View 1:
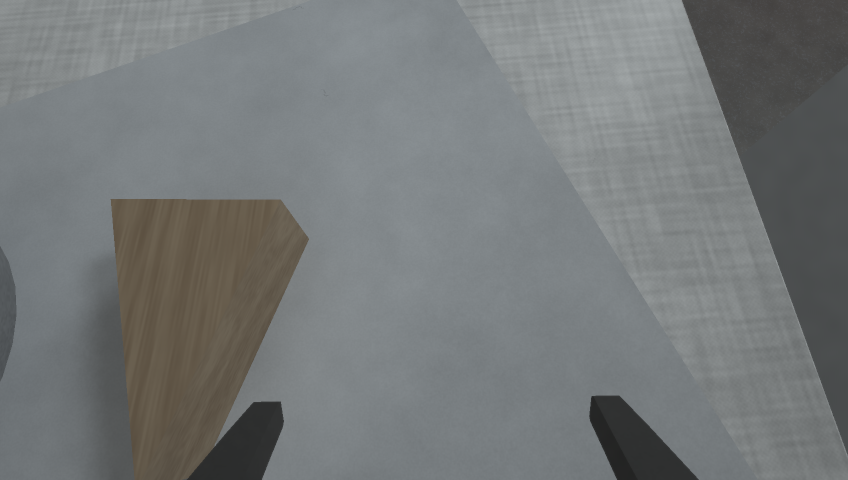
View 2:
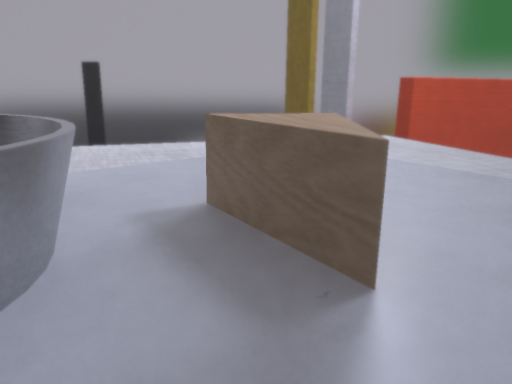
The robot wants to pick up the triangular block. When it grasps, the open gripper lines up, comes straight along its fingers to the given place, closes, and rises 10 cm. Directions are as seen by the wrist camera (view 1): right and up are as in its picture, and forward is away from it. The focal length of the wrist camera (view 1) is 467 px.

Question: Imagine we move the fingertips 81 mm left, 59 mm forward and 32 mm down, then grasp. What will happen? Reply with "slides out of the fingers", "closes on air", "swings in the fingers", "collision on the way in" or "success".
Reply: success
